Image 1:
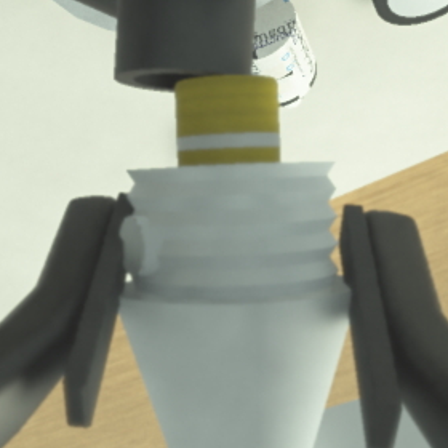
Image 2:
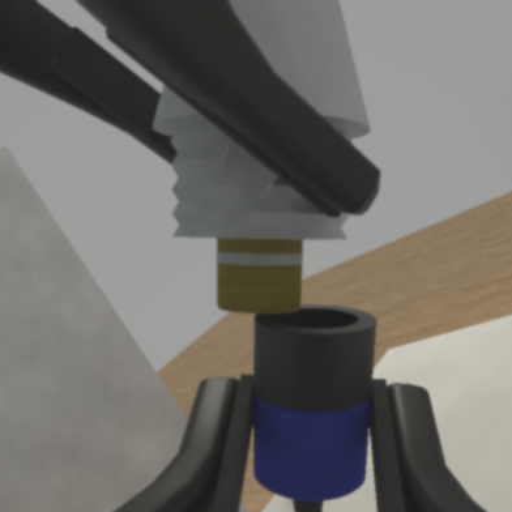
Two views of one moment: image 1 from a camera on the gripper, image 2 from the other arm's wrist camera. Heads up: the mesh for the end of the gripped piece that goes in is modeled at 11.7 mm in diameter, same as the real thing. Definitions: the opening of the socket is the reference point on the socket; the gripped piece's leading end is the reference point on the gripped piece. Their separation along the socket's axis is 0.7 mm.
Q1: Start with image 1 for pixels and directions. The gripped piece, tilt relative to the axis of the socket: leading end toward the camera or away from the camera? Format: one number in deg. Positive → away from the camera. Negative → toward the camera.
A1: -3
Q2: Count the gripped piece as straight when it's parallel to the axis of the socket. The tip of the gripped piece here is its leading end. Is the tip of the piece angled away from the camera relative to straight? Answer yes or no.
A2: no
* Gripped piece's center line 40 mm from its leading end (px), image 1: [238, 431]
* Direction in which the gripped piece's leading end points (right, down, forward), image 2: [-0.02, 0.97, 0.24]
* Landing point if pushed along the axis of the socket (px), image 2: [258, 313]
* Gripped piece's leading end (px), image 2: [258, 308]
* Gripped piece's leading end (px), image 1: [225, 81]
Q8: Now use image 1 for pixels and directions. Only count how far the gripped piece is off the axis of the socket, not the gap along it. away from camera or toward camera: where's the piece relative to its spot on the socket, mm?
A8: toward camera, 6.1 mm
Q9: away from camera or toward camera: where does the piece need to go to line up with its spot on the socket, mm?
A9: away from camera, 6.1 mm
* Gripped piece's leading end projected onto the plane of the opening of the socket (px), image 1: [226, 75]
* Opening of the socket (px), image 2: [314, 317]
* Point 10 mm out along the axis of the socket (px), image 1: [177, 164]
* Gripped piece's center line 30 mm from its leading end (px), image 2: [262, 72]
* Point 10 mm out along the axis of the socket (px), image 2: [317, 242]
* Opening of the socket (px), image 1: [182, 82]
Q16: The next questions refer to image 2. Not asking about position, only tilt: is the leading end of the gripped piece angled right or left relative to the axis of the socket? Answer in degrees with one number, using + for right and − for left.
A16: 0
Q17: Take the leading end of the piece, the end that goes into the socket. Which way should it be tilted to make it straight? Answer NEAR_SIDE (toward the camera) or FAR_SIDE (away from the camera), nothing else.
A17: FAR_SIDE
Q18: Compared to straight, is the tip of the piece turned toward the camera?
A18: Yes
